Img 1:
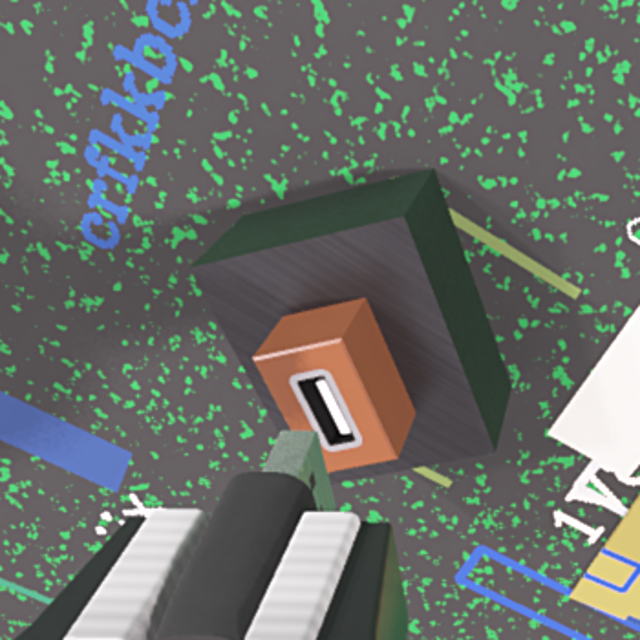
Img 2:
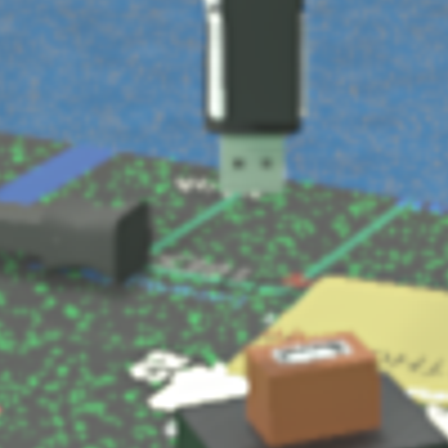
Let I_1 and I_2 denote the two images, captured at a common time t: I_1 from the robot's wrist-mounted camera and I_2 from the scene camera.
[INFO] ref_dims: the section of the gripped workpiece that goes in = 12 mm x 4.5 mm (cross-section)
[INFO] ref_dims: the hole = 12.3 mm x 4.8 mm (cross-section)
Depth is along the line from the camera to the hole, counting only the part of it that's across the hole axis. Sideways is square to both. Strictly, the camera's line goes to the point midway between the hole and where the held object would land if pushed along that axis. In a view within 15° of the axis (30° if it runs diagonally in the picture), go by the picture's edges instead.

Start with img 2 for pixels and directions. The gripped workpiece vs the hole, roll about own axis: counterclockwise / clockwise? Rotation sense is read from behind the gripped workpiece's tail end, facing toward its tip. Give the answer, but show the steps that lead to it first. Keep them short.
Across its tip, its midline runs from (219, 189) to (282, 189)
Matched to the hole, that would run from (221, 191) to (281, 186)
So it's rolled about 14° clockwise
Answer: clockwise
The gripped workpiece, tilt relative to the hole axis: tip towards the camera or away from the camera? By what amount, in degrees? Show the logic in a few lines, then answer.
If it were straight, the gripped workpiece would be seen about 69° from end-on
It's seen about 72° from end-on
Its tail end leans 72 - 69 = 3° away from the camera, so its tip points towards the camera
Answer: 3 degrees towards
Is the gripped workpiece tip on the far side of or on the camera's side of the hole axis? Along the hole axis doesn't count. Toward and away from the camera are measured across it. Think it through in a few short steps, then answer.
Img 2: tip at (251, 189), hole at (311, 351)
Img 1: tip at (309, 469), hole at (326, 411)
Let g be the gap along the axis, d the offset away from img 2's camera, and s the offset to the right in img 2
s ≈ -11.1 mm
In img 2 it looks 31.5 mm out along the axis: 0.92 g + 0.4 d = 31.5
In img 1 it looks 1.5 mm across the axis (right is positive): 0.88 d + 0.48 s = 1.5
Solving: g = 30.9 mm, d = 7.8 mm
Answer: far side
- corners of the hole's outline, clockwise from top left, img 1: (295, 380), (324, 374), (356, 440), (329, 446)
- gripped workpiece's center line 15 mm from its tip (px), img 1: (276, 551)
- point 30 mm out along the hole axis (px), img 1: (262, 529)
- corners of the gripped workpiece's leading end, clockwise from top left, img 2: (218, 185), (281, 185), (283, 192), (220, 192)
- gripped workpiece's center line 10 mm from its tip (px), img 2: (252, 139)
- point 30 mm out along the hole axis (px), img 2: (309, 207)
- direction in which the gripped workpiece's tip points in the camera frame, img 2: [-0.08, 0.96, 0.27]
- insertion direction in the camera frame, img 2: [-0.04, 0.94, 0.33]
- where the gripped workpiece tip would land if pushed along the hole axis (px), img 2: (254, 337)
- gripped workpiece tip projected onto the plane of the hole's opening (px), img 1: (370, 353)
